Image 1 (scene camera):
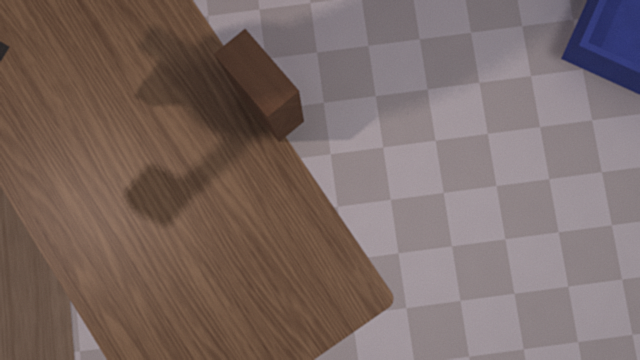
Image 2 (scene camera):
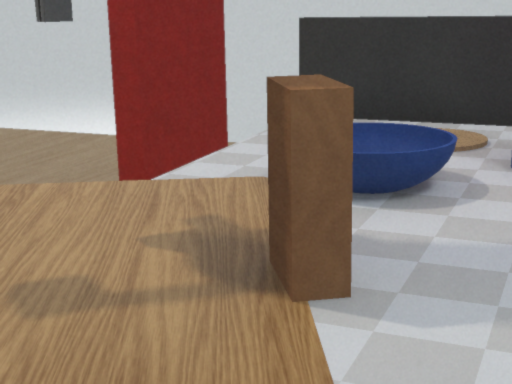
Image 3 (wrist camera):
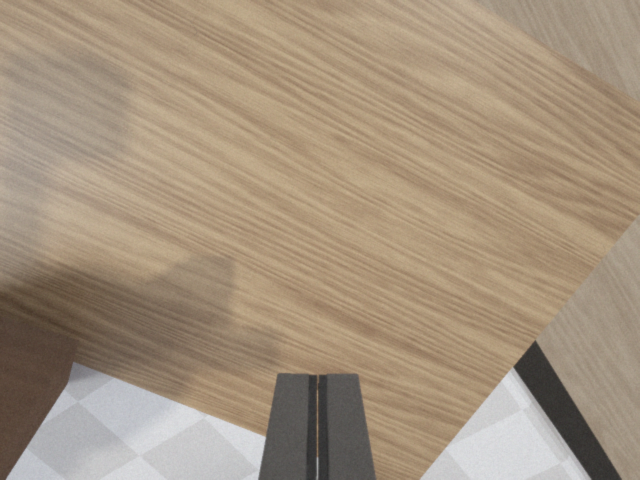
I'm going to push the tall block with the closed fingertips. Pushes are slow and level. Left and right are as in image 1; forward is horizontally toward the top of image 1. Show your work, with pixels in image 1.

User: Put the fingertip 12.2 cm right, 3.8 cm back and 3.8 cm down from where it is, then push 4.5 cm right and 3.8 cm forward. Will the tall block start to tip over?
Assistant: Center of mass: (264, 91)
Path: (201, 125) to (268, 69)
The push is 8.4 cm up, and the edge of the base is 1.4 cm past the center of mass.
Tipping takes table friction over about 0.2, and most tables have more.
Answer: Yes
